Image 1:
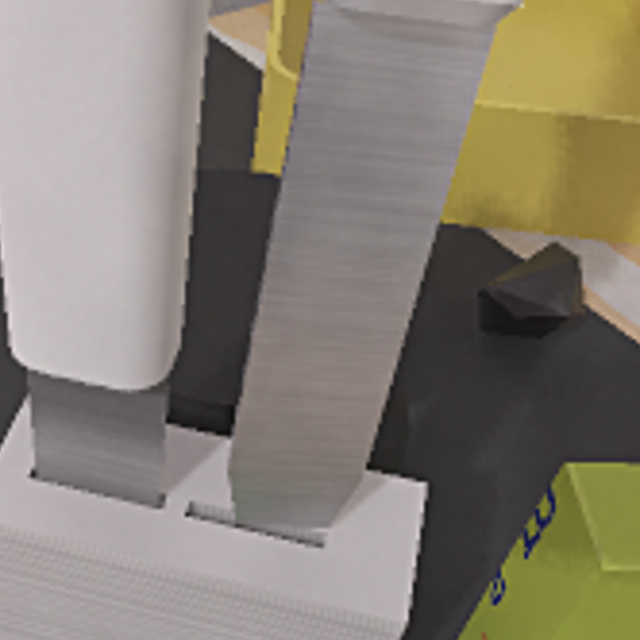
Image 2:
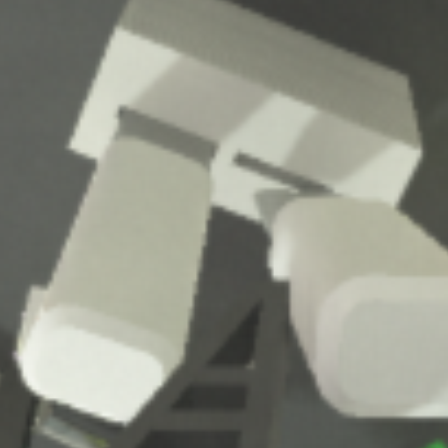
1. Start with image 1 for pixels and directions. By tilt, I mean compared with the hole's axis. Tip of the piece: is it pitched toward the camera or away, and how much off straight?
Toward, 18°

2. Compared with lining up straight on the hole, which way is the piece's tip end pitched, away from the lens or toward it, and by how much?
Toward the lens, 18°

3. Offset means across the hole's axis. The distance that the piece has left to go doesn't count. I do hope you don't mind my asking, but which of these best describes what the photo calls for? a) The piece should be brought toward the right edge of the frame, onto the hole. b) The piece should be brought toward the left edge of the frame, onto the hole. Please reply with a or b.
b

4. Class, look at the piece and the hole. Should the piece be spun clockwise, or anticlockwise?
clockwise

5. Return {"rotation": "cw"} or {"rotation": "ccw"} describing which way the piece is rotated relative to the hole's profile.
{"rotation": "ccw"}

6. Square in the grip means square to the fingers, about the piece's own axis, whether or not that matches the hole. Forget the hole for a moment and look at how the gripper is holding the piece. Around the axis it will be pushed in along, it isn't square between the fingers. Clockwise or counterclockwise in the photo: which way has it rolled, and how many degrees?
clockwise, 4 degrees
